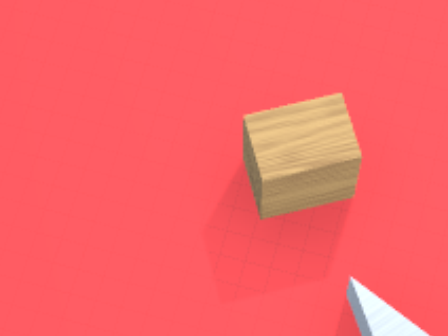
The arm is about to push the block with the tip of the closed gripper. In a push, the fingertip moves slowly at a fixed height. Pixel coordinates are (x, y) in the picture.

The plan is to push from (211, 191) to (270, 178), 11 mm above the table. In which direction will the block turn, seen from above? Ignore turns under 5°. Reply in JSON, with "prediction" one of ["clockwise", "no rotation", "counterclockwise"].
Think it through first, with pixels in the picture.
In the picture, it goes mostly right.
The center of mass is at (300, 157). Projected to the push's height, it's at (298, 169).
The push's line passes through the center of mass.
Pushing right, through the center of mass, slides it with almost no turn.
Answer: {"prediction": "no rotation"}
